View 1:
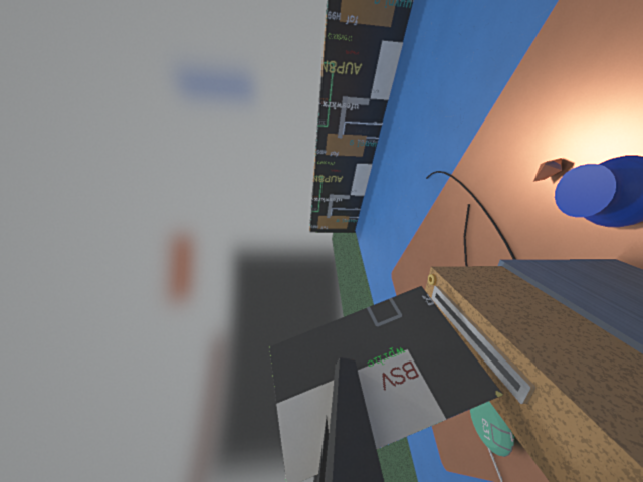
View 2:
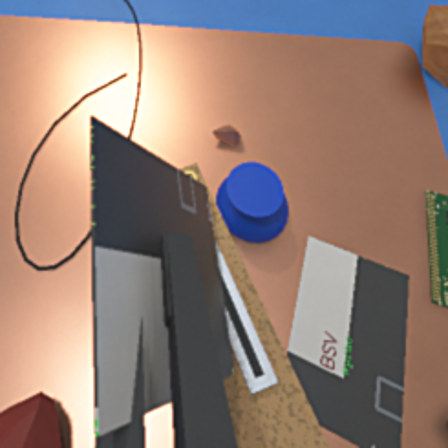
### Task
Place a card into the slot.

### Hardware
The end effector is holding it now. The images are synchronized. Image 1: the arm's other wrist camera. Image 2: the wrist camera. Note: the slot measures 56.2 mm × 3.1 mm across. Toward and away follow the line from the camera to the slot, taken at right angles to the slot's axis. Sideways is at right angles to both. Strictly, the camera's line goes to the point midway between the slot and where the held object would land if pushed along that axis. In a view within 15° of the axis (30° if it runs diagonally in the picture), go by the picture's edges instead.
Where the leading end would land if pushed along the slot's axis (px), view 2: (218, 276)
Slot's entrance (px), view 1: (468, 331)
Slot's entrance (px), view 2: (218, 277)
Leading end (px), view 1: (455, 330)
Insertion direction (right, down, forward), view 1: [0.99, 0.00, 0.12]
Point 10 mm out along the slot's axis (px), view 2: (218, 268)
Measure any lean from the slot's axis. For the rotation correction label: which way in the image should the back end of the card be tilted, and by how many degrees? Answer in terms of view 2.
Right, 19°
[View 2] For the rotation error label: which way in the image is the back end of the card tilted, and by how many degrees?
Left, 19°
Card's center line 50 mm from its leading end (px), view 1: (352, 373)
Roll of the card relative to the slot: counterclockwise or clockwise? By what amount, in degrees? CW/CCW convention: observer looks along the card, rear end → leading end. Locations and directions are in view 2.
Clockwise, 18°
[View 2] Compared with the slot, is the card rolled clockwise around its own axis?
Yes
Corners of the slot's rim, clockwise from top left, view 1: (436, 292), (521, 385), (518, 391), (434, 297)
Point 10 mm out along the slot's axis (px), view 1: (447, 332)
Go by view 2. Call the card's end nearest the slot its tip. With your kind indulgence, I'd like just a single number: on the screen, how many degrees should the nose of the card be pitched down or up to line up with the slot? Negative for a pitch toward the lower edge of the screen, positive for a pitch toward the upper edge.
-10°
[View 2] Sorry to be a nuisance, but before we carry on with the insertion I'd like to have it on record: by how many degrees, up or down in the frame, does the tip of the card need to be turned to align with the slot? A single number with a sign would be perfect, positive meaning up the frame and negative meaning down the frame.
-10°
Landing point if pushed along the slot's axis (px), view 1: (467, 330)
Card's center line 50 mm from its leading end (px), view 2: (162, 260)
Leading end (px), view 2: (218, 271)
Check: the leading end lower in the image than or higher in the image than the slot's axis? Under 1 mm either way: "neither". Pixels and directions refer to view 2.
neither
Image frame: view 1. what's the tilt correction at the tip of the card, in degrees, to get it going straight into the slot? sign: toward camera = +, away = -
-12°
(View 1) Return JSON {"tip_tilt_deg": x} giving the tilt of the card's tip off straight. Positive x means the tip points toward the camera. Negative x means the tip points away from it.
{"tip_tilt_deg": 12}
